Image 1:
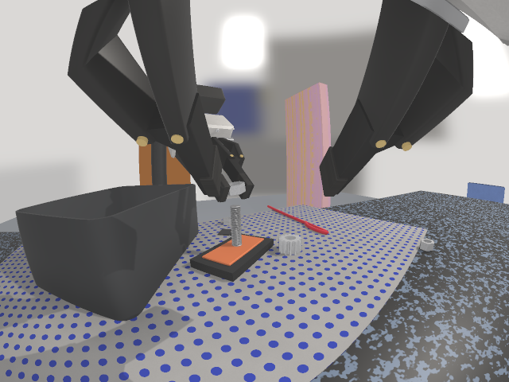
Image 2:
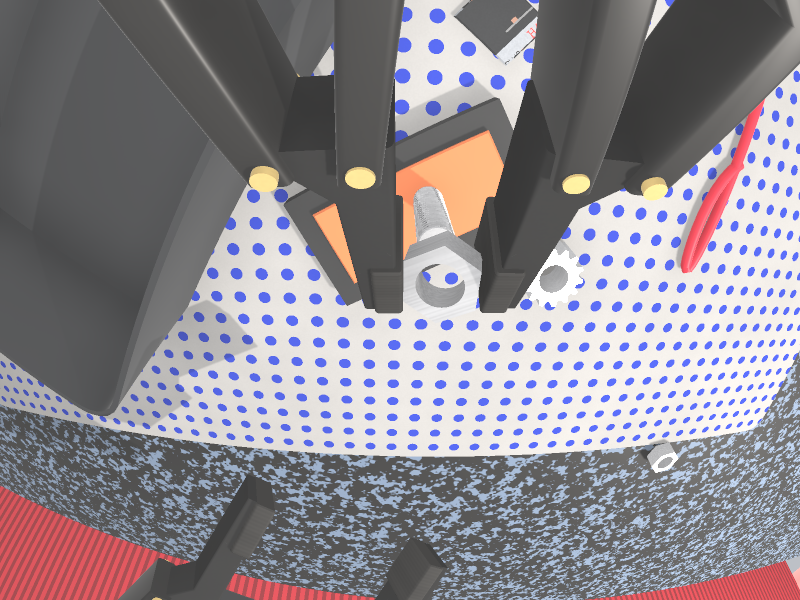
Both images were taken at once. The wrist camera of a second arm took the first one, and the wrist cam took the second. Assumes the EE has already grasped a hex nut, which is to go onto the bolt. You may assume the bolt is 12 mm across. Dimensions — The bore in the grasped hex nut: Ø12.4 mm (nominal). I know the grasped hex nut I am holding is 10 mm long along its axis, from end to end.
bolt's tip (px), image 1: (235, 205)
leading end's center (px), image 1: (235, 192)
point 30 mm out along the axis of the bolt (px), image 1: (234, 178)
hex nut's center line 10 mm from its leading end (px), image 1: (234, 183)
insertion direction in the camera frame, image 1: [0.02, 0.99, 0.13]
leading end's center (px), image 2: (444, 268)
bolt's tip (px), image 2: (437, 245)
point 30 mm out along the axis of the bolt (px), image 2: (446, 294)
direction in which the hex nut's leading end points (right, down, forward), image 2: [0.18, -0.51, 0.84]
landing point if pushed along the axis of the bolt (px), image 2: (439, 247)
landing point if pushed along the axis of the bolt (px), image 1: (236, 205)

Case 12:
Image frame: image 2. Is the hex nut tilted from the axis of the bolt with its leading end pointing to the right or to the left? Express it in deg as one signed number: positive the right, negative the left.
11

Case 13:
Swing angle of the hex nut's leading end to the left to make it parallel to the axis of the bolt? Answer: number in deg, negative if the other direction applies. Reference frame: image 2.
11
